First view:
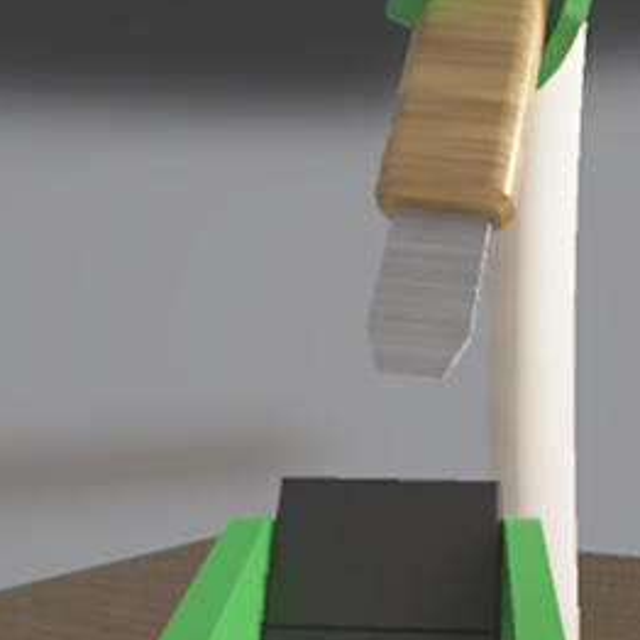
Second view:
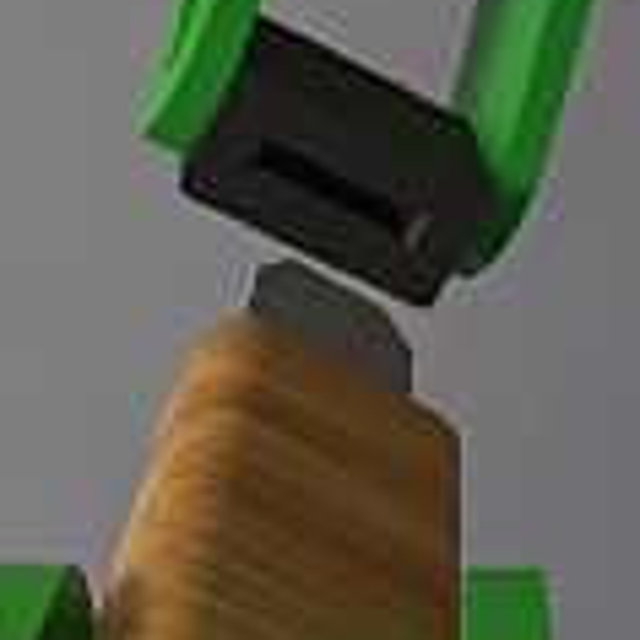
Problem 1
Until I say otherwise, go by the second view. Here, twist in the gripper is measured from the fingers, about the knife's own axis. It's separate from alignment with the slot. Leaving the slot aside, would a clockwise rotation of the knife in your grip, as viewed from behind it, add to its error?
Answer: Yes
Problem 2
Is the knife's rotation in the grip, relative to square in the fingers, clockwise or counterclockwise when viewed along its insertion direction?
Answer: Clockwise
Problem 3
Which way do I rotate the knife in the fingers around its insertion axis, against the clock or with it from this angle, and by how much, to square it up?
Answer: Against the clock, 30.3°
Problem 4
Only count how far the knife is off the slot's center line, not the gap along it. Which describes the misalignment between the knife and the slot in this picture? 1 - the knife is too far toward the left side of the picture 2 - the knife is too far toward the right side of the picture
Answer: 1
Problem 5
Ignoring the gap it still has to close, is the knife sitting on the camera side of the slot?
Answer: No
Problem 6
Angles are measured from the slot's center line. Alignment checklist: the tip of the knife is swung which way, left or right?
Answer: right
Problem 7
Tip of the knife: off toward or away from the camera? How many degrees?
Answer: Away, 4.2°
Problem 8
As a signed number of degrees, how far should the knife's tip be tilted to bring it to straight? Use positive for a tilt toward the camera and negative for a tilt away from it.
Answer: +4.2°
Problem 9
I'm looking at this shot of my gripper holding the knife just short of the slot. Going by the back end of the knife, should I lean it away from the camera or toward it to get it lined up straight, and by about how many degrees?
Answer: Away from the camera, 4.2°
